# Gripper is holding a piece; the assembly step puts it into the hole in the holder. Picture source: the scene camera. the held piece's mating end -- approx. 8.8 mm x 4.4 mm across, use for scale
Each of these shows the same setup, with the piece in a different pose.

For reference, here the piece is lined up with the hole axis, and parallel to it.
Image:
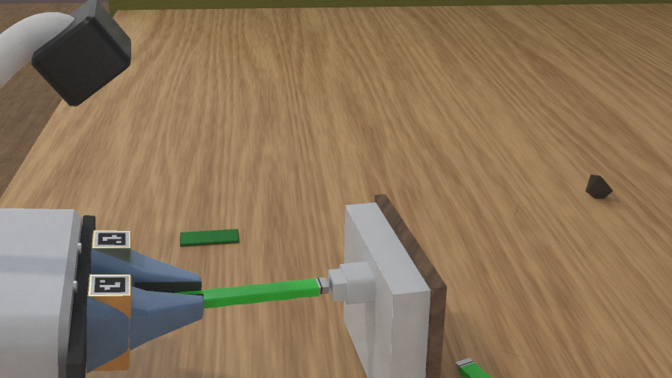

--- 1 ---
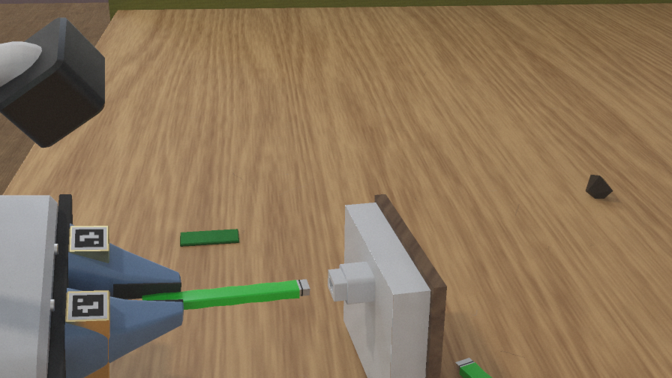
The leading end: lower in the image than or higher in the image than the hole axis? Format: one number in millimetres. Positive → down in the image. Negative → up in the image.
0
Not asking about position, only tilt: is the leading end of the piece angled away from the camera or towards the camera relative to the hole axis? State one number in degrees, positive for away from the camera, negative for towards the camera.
0
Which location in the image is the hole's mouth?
[331, 285]
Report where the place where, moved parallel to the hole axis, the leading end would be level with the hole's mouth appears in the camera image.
[331, 285]
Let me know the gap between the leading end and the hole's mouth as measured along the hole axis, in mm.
11 mm

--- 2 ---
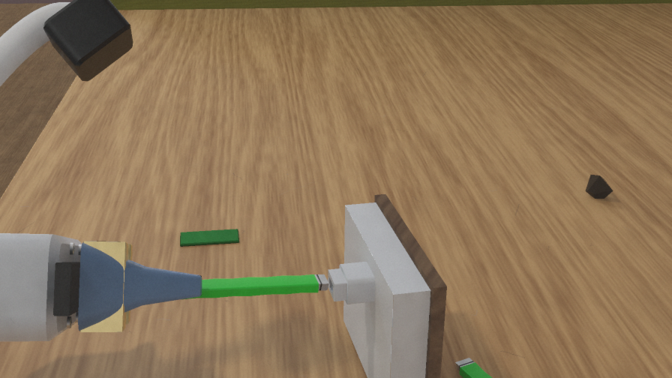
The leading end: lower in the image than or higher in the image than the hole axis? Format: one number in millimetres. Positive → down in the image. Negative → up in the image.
-1
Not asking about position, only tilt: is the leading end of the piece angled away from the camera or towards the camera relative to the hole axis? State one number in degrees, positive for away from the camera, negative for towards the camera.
5
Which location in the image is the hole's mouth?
[331, 285]
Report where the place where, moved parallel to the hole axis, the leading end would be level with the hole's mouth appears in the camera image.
[331, 282]
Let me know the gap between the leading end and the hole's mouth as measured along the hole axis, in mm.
2 mm
